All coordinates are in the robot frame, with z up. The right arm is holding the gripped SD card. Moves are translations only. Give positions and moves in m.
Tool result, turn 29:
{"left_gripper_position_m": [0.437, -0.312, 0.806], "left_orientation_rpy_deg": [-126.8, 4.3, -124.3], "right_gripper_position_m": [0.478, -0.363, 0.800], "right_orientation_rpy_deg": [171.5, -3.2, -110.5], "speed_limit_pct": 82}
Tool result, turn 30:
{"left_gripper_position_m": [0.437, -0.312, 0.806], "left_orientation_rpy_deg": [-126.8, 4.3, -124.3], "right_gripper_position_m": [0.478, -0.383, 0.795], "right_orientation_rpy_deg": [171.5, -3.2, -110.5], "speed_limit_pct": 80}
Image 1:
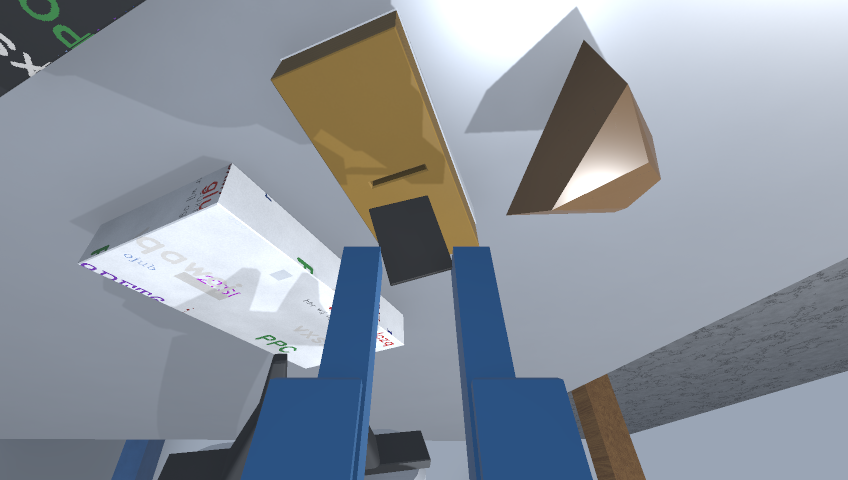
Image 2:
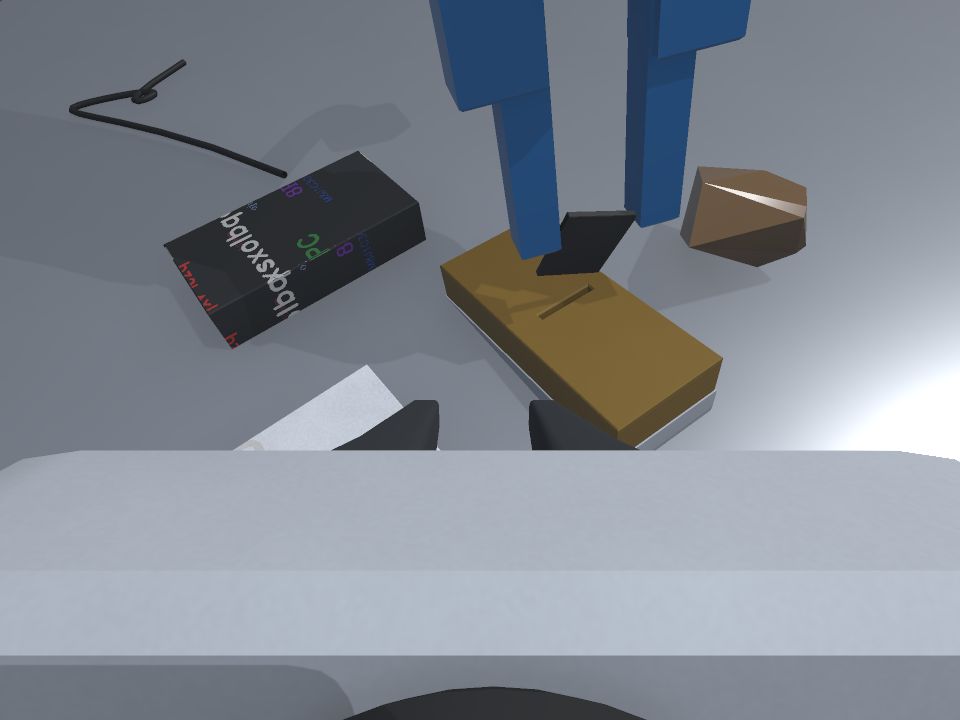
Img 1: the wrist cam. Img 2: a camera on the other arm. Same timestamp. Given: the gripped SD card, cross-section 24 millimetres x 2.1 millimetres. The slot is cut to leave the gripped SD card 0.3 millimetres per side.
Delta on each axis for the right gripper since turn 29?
[0.000, -0.020, -0.005]
